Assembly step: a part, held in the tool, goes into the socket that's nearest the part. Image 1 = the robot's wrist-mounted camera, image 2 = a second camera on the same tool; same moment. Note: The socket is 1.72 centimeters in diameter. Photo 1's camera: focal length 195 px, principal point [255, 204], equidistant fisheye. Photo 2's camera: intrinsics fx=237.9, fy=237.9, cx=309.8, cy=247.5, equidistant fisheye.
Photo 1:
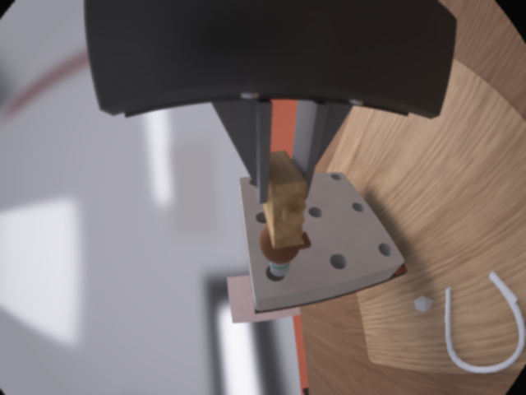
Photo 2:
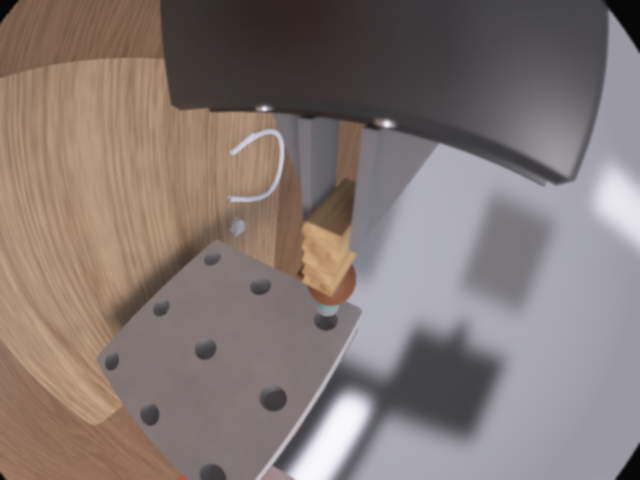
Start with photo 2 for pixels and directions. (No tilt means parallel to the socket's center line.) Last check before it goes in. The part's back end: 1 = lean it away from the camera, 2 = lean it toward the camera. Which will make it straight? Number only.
1

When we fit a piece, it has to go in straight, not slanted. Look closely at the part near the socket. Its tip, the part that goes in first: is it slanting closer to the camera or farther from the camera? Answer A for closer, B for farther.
B

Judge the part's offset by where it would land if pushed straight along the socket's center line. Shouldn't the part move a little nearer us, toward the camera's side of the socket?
Yes

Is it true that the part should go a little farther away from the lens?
No

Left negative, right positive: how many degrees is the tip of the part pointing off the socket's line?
-2.5°

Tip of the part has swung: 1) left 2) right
1
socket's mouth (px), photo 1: [275, 272]
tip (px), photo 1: [279, 268]
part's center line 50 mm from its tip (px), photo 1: [280, 223]
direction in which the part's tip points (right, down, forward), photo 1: [0.09, 0.78, 0.62]
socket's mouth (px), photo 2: [325, 320]
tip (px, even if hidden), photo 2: [327, 306]
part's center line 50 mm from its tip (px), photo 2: [334, 262]
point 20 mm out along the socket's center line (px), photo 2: [327, 305]
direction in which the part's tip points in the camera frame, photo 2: [-0.02, 0.65, 0.76]
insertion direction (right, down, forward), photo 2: [0.02, 0.71, 0.70]
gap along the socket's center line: 12 mm
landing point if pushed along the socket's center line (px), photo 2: [326, 315]
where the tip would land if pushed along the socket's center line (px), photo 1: [278, 275]

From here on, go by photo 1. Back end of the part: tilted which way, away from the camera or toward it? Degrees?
Away from the camera, 1.8°

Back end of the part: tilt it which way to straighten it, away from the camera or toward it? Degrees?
Toward the camera, 1.8°
